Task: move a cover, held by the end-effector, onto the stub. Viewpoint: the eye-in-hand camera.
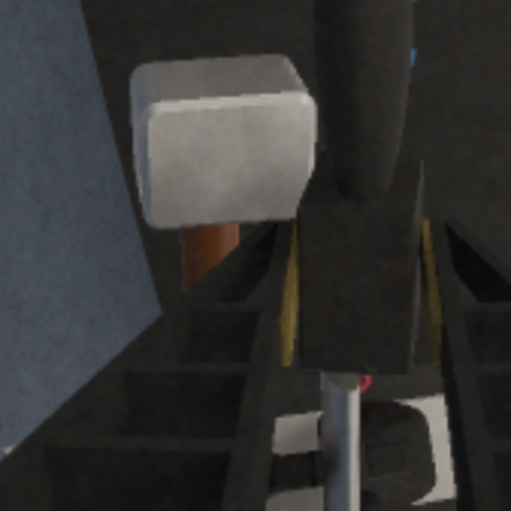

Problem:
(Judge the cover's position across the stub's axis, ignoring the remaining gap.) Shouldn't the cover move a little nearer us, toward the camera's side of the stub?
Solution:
No
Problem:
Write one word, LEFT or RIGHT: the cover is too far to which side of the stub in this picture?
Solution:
RIGHT
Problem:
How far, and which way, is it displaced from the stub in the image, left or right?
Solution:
2.7 mm right
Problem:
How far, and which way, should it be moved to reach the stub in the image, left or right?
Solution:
2.7 mm left
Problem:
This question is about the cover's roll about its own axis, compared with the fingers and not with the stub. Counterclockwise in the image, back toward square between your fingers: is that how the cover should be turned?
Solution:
Yes
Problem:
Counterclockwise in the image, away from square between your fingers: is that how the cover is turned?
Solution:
No
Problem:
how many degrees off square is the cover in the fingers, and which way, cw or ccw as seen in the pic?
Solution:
6° cw
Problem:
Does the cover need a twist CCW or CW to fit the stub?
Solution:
It needs a 21° twist CCW.
